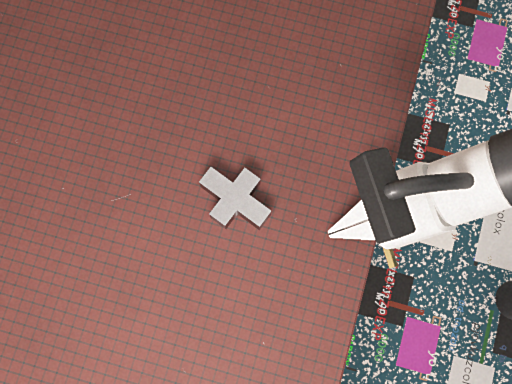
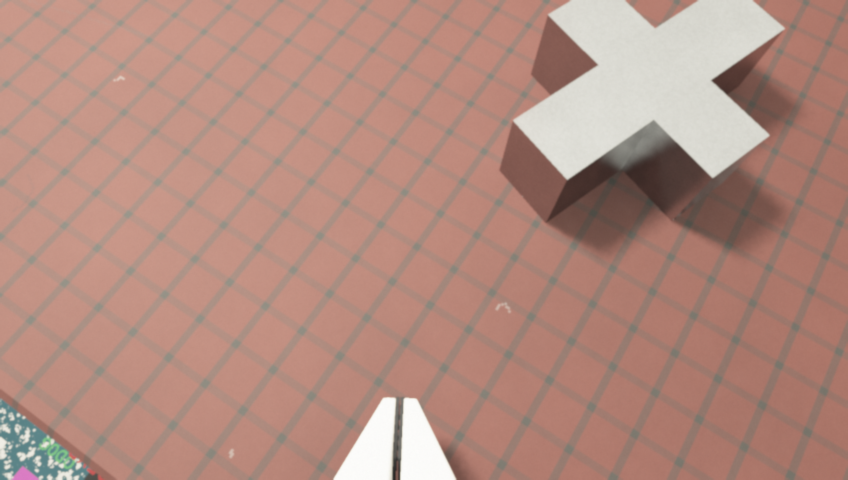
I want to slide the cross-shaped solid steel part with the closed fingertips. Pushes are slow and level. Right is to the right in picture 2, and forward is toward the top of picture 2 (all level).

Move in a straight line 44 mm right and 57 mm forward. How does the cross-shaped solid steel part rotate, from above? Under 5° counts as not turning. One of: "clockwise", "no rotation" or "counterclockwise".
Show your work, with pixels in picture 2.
The push goes from (400, 407) to (577, 176).
In picture 2, it goes mostly up.
The center of mass is at (637, 101).
The push's line passes through the center of mass.
Pushing up, through the center of mass, slides it with almost no turn.
Answer: no rotation

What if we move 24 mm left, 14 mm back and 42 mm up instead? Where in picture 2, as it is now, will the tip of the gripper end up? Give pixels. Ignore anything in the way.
(228, 463)
